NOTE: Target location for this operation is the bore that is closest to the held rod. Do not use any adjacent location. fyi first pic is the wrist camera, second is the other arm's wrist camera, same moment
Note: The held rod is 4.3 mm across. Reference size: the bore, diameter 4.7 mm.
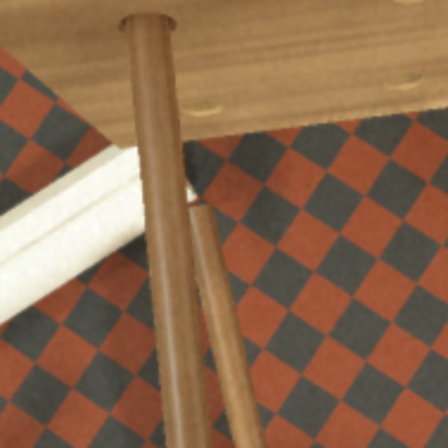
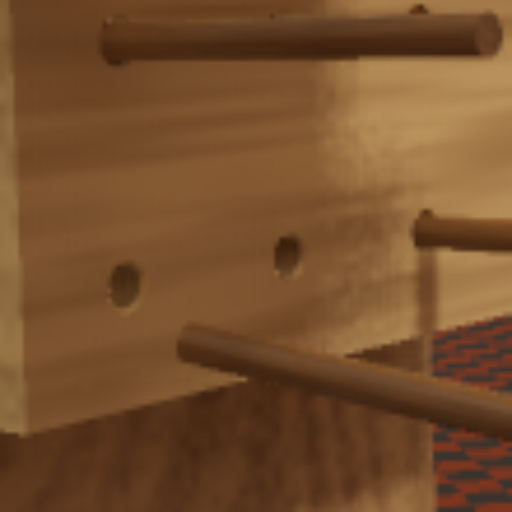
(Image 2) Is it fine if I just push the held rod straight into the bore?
No. Swing the held rod's tail end 5.6° up in the image and 7.0° toward the camera, pivoting on its leading end. Move the held rod 5.1 mm up in the image and 1.9 mm away from the camera. Then guide it straight in.
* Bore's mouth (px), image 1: (201, 108)
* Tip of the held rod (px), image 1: (196, 207)
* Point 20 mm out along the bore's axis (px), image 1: (217, 259)
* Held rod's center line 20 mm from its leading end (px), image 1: (229, 352)
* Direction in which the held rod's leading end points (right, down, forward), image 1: [-0.22, -0.98, -0.02]
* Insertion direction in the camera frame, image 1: [-0.12, -0.99, 0.10]
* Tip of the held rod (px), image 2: (190, 342)
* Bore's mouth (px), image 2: (127, 287)
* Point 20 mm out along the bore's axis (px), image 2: (265, 299)
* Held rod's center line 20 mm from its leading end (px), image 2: (350, 380)
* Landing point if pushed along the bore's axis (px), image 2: (109, 333)
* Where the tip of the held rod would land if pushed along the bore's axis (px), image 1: (187, 121)
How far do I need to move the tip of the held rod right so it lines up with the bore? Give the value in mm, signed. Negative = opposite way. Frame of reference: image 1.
2.1
